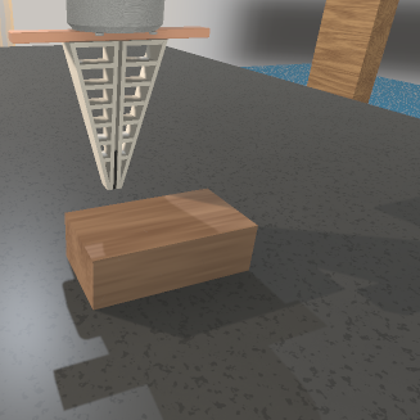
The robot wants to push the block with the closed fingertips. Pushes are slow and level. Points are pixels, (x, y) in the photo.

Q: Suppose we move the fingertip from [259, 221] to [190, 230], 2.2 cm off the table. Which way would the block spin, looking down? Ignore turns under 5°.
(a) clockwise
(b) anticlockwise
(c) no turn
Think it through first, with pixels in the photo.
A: In the photo, it goes mostly left.
The center of mass is at [157, 241]. Projected to the push's height, it's at [157, 233].
The push's line passes through the center of mass.
Pushing left, through the center of mass, slides it with almost no turn.
Answer: c
